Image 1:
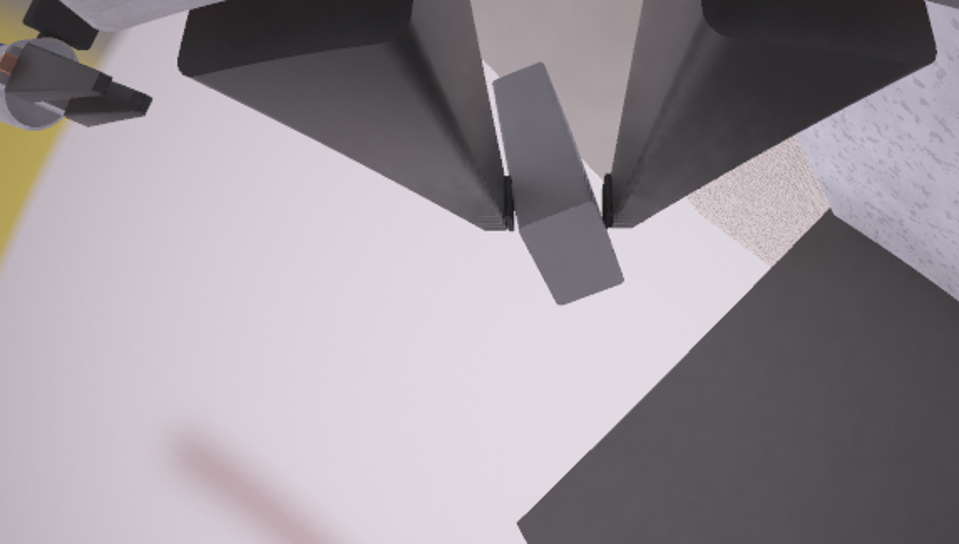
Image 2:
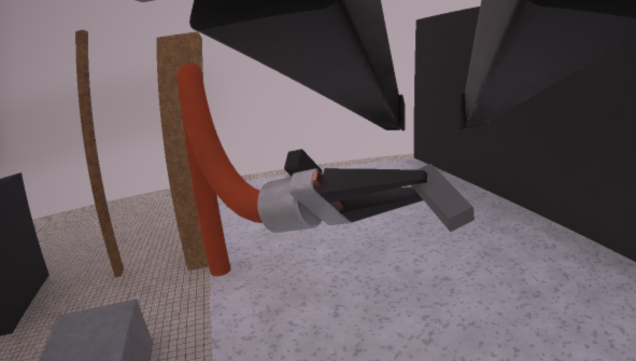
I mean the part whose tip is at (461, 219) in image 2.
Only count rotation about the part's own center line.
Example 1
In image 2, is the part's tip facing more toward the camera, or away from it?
Toward
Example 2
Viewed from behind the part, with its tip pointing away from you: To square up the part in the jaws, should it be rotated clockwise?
Yes
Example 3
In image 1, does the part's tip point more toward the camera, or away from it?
Away
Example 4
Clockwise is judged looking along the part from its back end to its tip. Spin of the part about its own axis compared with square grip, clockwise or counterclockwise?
Counterclockwise
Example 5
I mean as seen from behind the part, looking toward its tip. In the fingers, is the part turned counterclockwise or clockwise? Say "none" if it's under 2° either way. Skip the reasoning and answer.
Counterclockwise
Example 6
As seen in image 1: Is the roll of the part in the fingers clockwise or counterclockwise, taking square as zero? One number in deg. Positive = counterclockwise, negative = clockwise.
19
